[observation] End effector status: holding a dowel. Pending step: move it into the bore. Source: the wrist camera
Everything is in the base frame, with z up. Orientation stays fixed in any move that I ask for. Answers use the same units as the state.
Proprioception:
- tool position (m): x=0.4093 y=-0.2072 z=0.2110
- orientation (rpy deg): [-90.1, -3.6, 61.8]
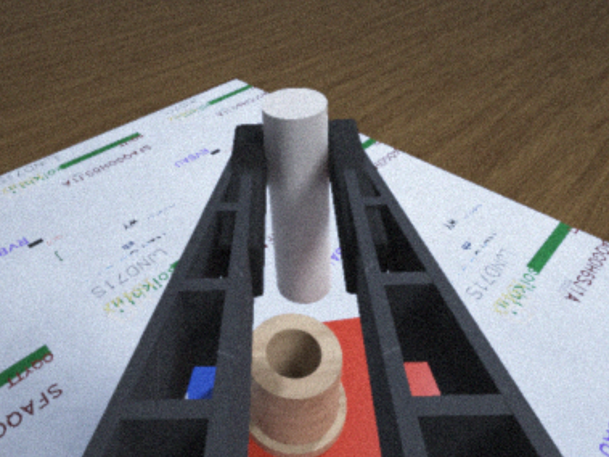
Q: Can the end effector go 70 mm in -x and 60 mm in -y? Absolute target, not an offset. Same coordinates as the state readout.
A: x=0.3393 y=-0.2672 z=0.2110
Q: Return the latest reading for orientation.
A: [-90.1, -3.6, 61.8]
